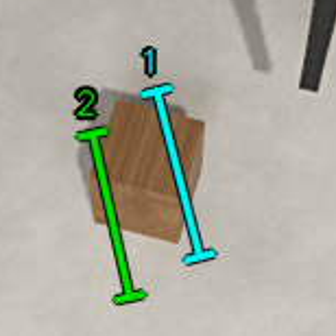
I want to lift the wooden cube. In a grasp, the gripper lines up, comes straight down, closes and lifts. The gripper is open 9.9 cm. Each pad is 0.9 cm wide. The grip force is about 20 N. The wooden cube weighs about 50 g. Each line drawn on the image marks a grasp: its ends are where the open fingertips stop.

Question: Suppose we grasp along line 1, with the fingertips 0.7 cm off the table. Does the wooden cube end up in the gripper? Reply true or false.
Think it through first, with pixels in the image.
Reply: Open fingertips: (156, 91) and (199, 256)
Way in: clear.
The fingers overlap it by 3.7 cm from their tips.
They meet a corner or a slope.
That's too steep for friction to hold.
Answer: false
